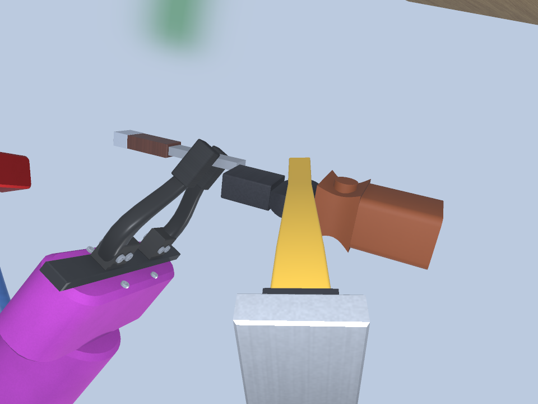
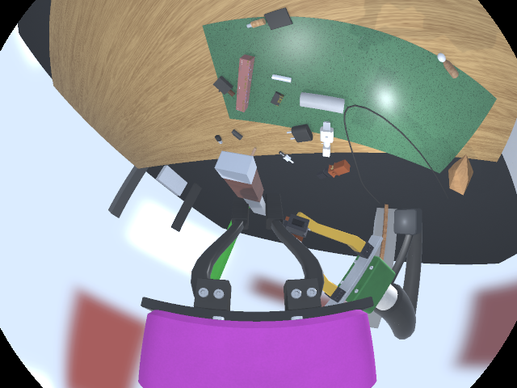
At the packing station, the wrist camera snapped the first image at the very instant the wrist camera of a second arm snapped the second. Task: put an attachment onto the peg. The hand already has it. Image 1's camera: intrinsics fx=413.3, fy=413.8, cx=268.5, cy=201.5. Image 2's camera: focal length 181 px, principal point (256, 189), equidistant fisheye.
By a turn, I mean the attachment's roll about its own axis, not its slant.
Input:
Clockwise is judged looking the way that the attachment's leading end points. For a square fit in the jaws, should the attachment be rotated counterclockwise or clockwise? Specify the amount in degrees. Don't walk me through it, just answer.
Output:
Counterclockwise, 17°

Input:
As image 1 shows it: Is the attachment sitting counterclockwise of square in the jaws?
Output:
No

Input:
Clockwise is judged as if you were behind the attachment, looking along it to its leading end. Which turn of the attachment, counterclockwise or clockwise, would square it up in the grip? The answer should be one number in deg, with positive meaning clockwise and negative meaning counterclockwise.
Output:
-17

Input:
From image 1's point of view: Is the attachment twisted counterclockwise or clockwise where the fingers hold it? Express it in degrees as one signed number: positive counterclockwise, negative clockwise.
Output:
-17
